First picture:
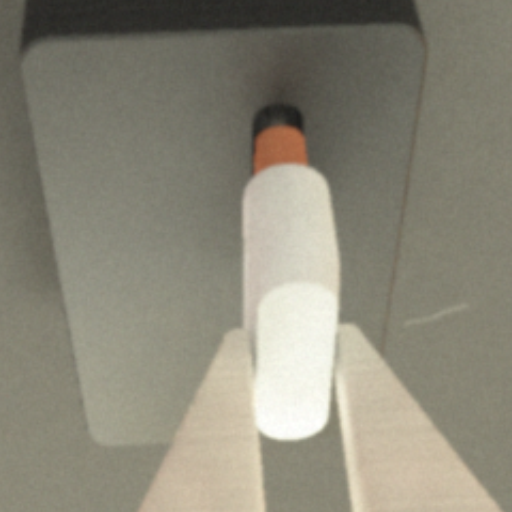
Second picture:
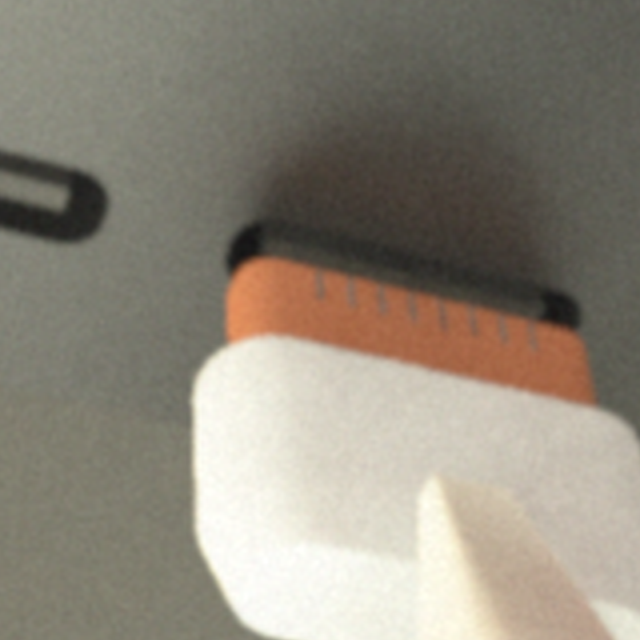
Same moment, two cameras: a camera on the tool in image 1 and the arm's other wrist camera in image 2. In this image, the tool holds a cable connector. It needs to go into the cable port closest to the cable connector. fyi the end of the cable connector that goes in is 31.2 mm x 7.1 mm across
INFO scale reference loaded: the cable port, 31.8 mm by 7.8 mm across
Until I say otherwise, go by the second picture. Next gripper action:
It's lined up and straight, so push it straight in.
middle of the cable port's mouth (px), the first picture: (276, 188)
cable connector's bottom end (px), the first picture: (277, 209)
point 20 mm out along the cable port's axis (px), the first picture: (286, 278)
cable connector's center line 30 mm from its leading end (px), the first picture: (293, 353)
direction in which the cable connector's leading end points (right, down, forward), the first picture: [-0.05, -0.79, 0.61]
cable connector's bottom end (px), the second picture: (409, 325)
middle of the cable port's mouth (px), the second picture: (406, 290)
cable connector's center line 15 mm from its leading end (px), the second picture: (425, 452)
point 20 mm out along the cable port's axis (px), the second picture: (426, 458)
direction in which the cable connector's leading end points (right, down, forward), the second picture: [-0.06, -0.79, 0.61]
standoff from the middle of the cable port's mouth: 4.6 mm
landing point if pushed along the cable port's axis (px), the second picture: (405, 289)
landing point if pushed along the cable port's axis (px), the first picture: (275, 189)
